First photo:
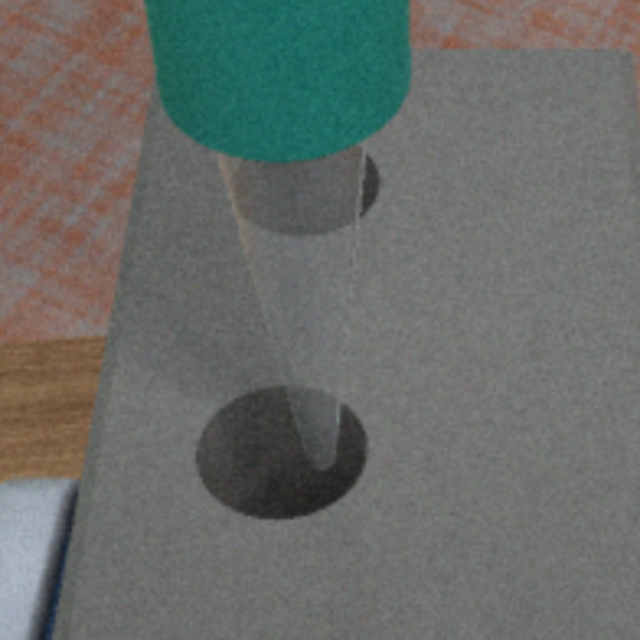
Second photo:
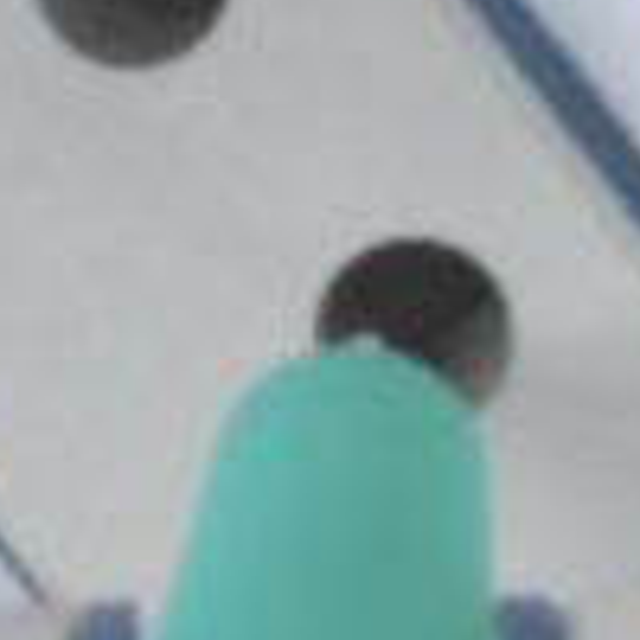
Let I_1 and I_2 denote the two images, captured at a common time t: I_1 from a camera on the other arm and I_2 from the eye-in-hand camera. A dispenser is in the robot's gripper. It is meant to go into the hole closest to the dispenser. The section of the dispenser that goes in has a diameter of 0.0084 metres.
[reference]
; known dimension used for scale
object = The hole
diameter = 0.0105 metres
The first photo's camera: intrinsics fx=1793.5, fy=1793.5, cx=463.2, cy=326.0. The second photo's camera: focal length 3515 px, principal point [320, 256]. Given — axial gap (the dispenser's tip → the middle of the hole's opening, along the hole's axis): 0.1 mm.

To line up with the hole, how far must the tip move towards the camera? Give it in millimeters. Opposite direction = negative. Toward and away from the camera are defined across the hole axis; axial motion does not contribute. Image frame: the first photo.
-1.2
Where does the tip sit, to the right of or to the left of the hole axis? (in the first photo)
right
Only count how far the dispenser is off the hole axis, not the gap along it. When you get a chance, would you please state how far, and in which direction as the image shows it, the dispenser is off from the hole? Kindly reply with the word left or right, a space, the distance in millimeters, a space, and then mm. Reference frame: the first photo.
right 2.3 mm
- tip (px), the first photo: [321, 459]
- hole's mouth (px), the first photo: [282, 450]
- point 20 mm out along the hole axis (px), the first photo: [254, 216]
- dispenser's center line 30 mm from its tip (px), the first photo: [285, 78]
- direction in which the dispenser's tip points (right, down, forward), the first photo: [0.00, 0.67, 0.74]
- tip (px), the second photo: [366, 352]
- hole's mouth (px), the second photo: [413, 335]
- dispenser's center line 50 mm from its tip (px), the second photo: [333, 602]
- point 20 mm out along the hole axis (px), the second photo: [408, 416]
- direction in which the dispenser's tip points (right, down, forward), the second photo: [0.04, -0.16, 0.99]
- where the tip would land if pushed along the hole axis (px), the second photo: [366, 351]
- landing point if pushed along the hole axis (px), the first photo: [321, 461]
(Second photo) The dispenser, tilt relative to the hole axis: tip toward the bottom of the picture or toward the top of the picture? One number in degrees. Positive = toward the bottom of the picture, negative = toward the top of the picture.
0.0
